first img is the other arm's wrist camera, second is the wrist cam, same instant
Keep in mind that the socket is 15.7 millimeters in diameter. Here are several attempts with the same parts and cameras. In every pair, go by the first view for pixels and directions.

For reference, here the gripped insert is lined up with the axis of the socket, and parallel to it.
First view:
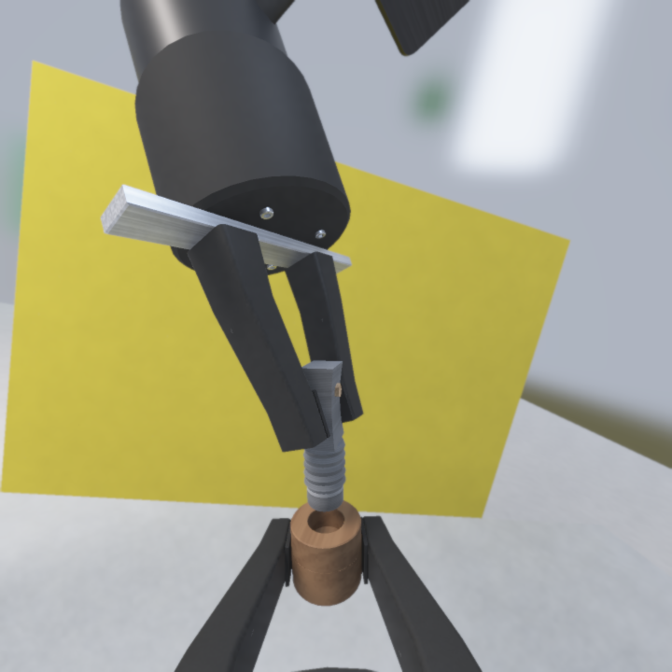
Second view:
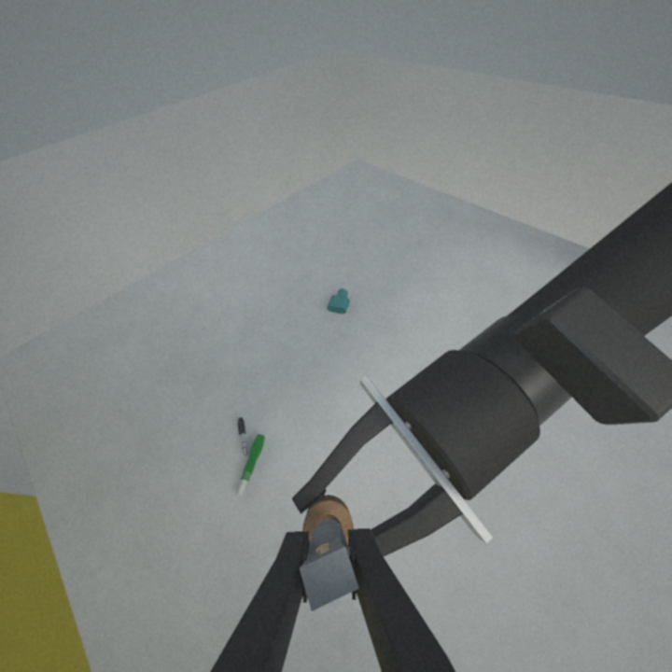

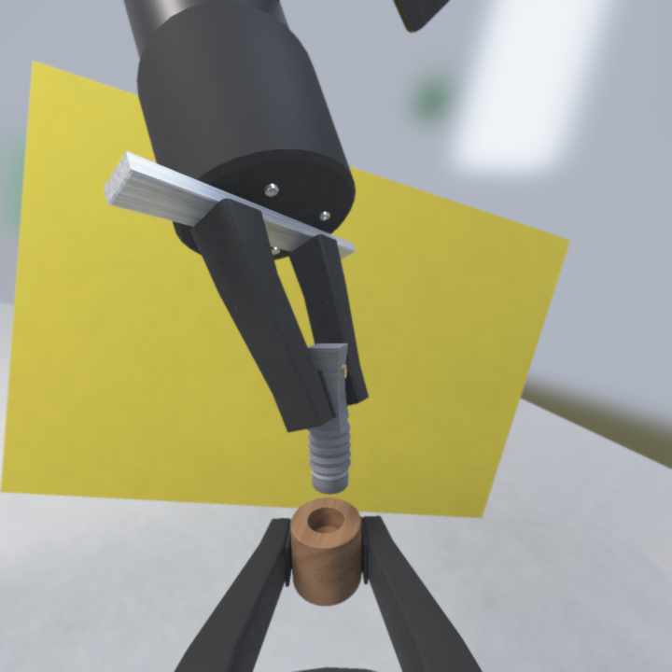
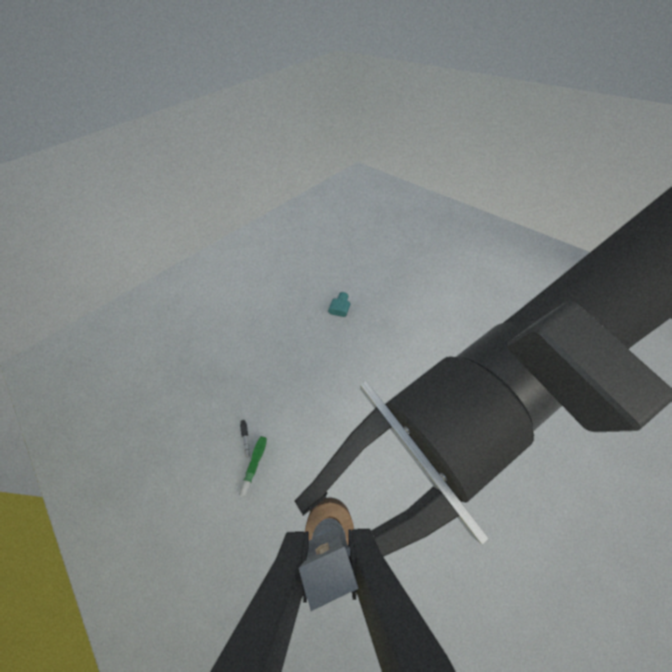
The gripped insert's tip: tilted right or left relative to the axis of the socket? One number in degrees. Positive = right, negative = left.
0
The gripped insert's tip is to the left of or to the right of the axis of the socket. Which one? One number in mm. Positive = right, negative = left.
2
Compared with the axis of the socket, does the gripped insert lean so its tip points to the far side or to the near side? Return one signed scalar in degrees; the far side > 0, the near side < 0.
0

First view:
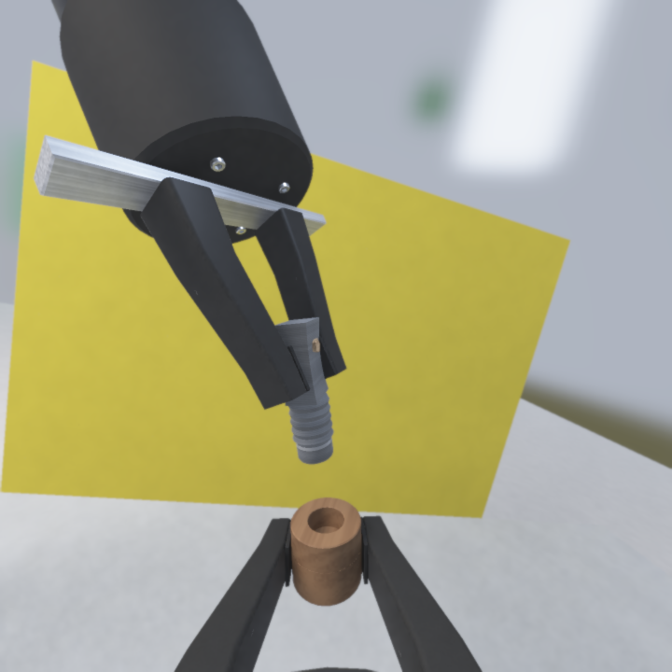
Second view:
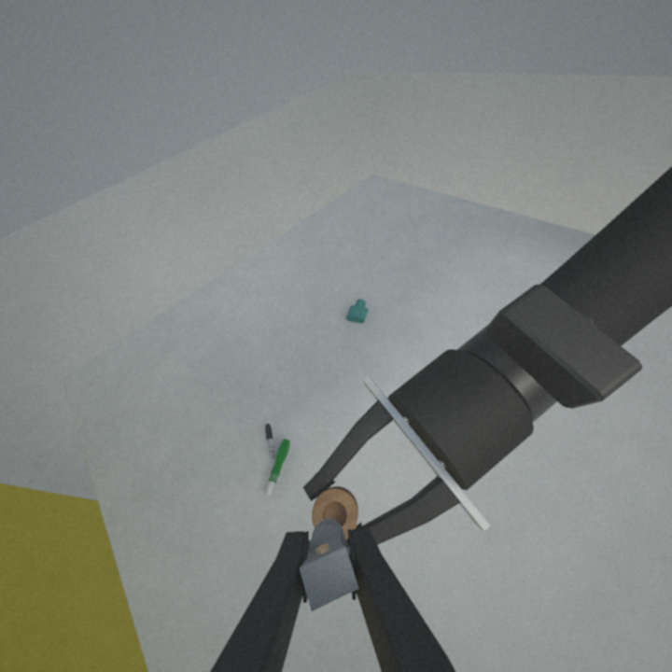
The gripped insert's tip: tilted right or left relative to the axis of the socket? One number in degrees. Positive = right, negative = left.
6
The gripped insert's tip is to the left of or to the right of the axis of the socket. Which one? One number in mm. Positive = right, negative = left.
-4
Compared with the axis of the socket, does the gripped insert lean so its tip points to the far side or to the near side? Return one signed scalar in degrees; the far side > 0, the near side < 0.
4
